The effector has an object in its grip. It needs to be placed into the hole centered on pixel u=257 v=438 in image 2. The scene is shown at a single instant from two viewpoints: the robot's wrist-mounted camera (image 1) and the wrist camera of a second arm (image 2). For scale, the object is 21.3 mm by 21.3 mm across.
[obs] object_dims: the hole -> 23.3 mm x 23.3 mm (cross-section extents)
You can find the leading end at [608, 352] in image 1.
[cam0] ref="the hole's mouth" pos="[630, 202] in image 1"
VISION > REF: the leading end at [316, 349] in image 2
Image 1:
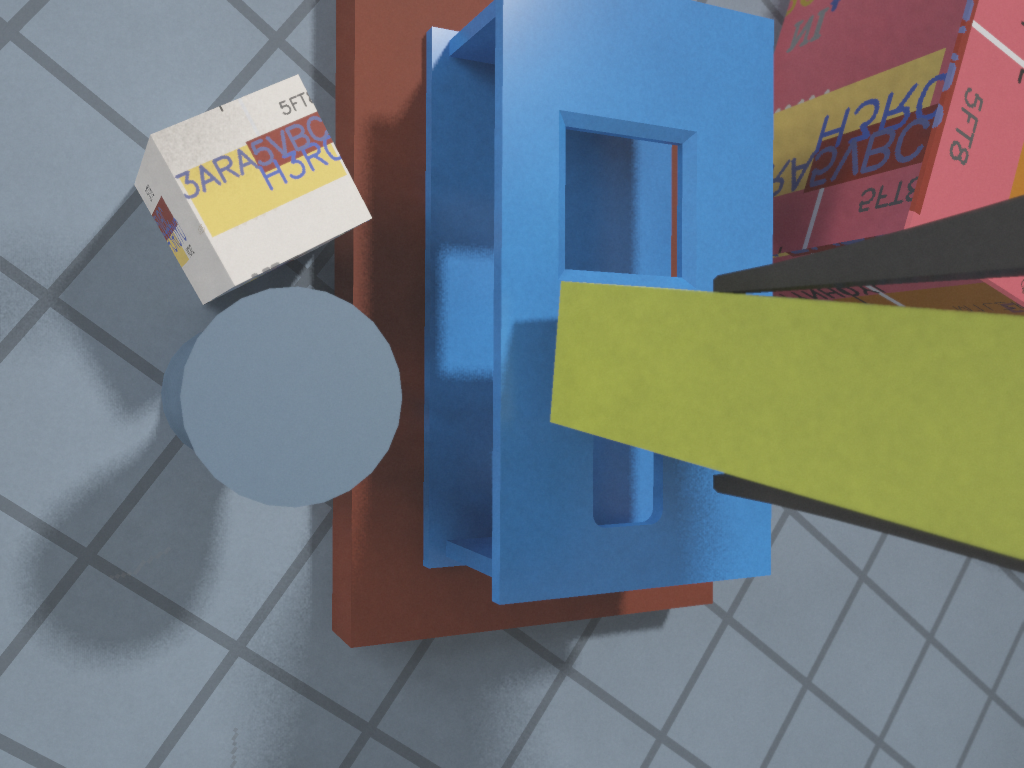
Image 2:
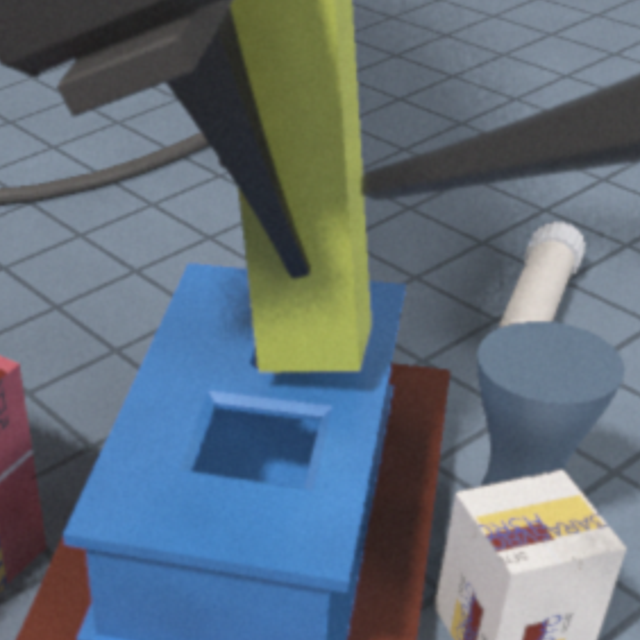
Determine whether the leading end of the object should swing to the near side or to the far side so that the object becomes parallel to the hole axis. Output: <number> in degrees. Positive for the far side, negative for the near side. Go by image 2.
9

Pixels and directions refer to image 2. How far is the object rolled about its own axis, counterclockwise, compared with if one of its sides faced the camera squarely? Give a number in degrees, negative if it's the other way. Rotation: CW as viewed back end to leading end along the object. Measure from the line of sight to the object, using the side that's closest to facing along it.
-11

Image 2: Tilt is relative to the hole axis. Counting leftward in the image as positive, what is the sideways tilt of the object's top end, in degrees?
7°

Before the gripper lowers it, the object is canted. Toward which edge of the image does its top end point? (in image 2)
Left

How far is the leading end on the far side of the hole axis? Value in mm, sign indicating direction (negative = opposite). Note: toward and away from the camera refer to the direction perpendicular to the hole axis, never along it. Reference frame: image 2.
24.0

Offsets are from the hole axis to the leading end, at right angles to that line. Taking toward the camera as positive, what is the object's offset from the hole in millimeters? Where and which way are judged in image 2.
-24.0 mm
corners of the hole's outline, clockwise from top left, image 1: [569, 123], [687, 141], [686, 276], [569, 268]
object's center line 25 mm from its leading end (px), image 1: [729, 373]
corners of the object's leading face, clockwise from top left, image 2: [276, 328], [371, 326], [359, 371], [258, 372]
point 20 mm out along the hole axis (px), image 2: [259, 360]
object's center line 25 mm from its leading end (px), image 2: [306, 241]
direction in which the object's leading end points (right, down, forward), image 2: [0.17, 0.85, 0.51]
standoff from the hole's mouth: 6.1 mm
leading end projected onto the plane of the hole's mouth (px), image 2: [314, 371]
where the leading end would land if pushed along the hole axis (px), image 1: [588, 353]

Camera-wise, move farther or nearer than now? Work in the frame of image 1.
Farther

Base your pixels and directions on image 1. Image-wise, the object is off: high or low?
Low
